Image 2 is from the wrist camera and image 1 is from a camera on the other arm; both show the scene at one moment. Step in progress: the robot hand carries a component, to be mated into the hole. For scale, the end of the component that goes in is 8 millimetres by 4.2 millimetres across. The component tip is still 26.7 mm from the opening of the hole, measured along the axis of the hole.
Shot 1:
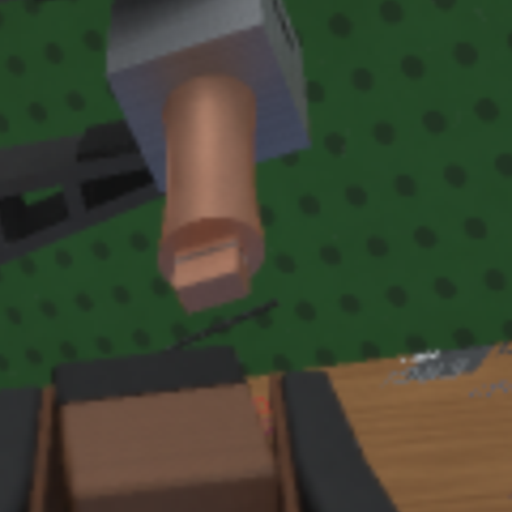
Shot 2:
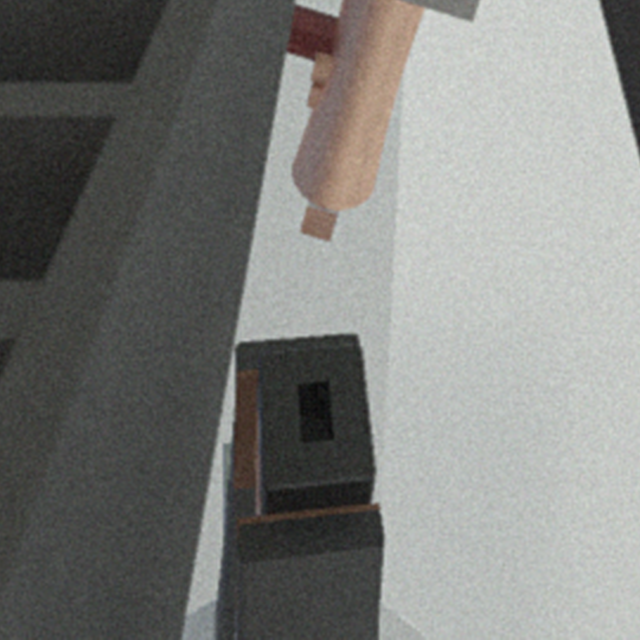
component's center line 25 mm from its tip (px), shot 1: (210, 176)
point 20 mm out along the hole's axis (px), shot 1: (126, 329)
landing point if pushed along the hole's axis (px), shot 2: (311, 337)
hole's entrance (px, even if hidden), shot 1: (147, 416)

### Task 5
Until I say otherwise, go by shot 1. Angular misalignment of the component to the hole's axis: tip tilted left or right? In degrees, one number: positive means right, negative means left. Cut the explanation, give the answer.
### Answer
-11

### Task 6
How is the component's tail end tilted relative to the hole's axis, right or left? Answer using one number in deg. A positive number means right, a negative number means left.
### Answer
+11

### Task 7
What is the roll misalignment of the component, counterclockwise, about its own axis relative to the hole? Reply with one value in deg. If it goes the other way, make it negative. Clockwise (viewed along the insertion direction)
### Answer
-19
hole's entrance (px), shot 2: (315, 411)

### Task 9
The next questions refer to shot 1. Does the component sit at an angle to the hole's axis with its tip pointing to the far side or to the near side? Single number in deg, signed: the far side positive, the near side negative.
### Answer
+9

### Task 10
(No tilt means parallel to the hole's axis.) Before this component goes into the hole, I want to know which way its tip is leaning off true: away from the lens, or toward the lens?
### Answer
Away from the lens
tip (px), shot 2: (321, 217)
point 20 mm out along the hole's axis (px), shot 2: (323, 324)
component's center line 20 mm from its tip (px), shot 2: (356, 96)
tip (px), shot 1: (211, 292)
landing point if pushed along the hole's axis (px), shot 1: (251, 402)

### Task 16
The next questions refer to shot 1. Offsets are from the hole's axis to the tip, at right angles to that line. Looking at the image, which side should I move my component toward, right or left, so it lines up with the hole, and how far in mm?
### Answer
Left, 10.7 mm

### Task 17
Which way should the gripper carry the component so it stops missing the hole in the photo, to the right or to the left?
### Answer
It should carry it to the left.
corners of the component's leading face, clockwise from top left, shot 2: (312, 193), (342, 202), (329, 243), (298, 233)
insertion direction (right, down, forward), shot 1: [0.16, 0.48, -0.86]

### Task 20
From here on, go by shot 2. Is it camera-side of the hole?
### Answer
No.

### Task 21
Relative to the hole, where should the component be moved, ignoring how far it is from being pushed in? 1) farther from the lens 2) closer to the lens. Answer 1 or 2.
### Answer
2
